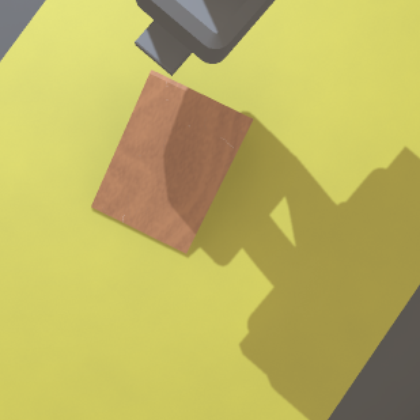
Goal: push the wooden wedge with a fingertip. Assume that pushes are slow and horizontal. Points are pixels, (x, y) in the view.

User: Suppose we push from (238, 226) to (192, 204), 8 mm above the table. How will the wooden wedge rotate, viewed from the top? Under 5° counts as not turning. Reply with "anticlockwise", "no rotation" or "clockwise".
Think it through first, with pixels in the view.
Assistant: In the view, it goes mostly left.
The center of mass is at (178, 147).
The push's line passes below the center of mass.
Pushing left, below the center of mass, turns it clockwise.
Answer: clockwise
